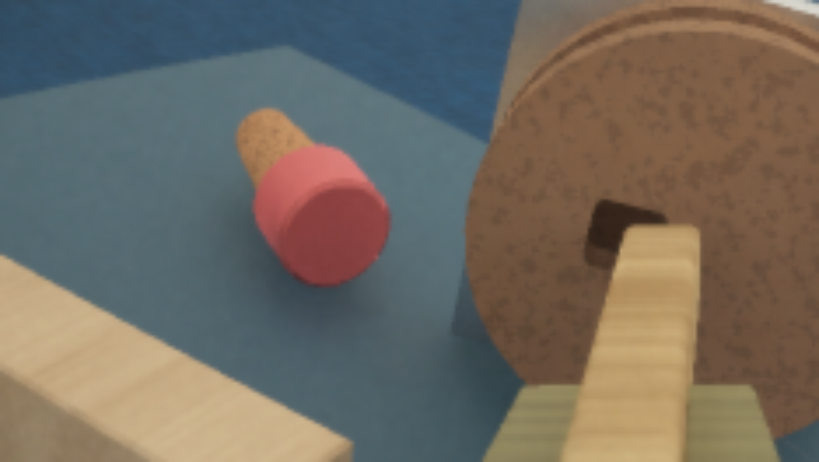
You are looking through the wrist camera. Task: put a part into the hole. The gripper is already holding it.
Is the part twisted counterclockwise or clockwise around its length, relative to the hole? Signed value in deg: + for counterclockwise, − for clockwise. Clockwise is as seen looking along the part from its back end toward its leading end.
16
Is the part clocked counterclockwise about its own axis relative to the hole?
yes
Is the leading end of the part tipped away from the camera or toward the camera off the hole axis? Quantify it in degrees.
away, 6 deg
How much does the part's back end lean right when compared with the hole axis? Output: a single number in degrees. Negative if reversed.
-1
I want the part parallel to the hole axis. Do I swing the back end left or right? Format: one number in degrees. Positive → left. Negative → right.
-1
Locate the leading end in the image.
[662, 261]
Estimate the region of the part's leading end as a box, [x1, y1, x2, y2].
[624, 225, 700, 296]
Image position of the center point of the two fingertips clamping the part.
[638, 400]
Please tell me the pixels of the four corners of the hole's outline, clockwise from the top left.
[596, 196], [670, 215], [651, 281], [579, 263]
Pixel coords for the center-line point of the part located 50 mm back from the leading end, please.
[636, 407]
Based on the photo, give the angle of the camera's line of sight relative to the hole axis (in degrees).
24 deg
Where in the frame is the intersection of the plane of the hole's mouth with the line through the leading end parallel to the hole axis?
[664, 244]
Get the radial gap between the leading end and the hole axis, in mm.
6 mm
